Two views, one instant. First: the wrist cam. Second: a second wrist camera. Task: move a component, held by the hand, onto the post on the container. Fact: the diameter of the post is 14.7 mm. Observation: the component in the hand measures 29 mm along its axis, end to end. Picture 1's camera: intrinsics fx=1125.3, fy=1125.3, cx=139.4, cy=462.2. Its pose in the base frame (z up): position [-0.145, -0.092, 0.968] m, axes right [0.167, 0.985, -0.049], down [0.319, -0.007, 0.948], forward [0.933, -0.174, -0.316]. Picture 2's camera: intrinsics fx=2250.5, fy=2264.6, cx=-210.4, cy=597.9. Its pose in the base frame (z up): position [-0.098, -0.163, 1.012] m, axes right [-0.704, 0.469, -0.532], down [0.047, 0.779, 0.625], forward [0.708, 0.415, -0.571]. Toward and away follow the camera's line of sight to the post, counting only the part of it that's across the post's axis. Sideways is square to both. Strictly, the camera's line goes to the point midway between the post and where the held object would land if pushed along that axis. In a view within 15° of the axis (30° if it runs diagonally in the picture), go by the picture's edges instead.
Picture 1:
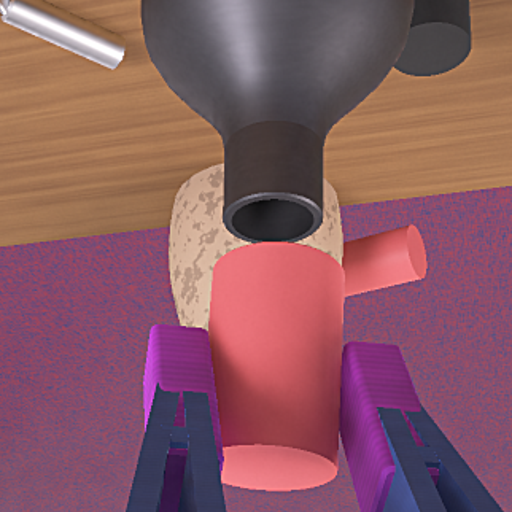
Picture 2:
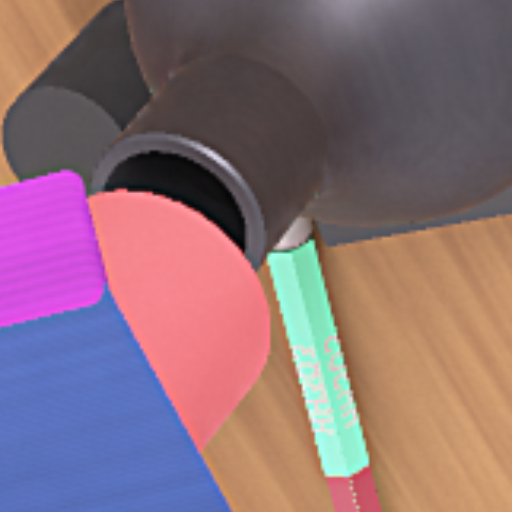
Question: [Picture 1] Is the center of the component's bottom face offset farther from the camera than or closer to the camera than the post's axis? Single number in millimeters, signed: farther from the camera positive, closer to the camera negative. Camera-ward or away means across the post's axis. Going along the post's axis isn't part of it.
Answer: -3.3

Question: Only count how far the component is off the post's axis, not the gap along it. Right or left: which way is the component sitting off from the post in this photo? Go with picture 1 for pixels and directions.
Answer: right

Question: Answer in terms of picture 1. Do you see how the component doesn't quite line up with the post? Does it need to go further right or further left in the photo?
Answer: It needs to go further left.
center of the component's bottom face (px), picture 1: (278, 274)
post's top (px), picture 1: (272, 221)
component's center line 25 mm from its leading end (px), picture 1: (268, 439)
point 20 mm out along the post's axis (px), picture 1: (271, 345)
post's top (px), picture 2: (173, 221)
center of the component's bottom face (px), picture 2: (153, 303)
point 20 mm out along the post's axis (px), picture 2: (50, 371)
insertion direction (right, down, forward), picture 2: [0.53, -0.62, 0.57]
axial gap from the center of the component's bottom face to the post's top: 10.4 mm
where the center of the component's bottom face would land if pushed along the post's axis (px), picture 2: (214, 226)
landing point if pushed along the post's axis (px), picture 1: (279, 209)
